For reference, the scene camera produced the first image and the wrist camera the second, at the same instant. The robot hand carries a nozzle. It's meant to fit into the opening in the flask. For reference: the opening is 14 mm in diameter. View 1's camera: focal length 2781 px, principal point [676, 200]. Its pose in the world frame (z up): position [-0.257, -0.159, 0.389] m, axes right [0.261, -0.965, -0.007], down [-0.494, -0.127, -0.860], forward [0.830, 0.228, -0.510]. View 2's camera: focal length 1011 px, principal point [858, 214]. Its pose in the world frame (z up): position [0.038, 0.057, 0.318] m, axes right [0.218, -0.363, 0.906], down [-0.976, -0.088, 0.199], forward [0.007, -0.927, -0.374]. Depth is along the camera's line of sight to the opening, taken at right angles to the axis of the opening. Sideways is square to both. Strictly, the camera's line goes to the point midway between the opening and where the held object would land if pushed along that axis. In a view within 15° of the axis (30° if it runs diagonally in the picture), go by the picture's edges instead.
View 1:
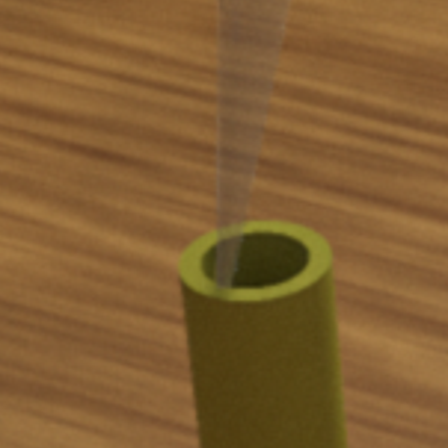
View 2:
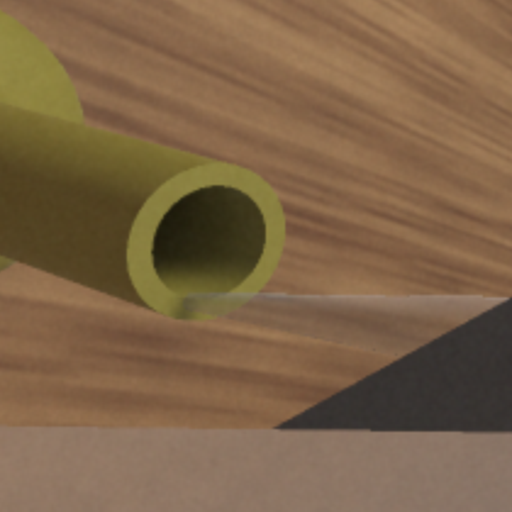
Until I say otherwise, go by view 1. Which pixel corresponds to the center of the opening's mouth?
[255, 259]

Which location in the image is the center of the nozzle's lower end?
[223, 285]

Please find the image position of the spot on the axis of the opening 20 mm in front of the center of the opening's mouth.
[241, 123]

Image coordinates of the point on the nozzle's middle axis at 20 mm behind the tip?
[238, 142]

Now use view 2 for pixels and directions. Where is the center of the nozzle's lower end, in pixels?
[190, 301]

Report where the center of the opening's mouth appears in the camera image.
[211, 242]

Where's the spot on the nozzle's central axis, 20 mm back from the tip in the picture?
[332, 318]

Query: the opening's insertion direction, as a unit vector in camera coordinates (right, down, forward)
[-0.91, -0.20, 0.37]

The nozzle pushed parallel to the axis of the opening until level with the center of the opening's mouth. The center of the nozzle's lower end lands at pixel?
[188, 301]

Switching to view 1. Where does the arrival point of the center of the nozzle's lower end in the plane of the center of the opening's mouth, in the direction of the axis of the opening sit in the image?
[224, 287]

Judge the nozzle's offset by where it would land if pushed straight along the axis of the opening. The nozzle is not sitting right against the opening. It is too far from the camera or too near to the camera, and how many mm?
Too near to the camera, by 6 mm.

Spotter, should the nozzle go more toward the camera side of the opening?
No

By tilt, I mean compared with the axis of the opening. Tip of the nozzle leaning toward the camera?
Yes

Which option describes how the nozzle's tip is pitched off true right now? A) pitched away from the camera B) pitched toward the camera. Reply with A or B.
B

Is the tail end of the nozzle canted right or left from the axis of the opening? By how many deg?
11 degrees right

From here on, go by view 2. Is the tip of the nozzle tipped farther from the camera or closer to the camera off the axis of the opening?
closer
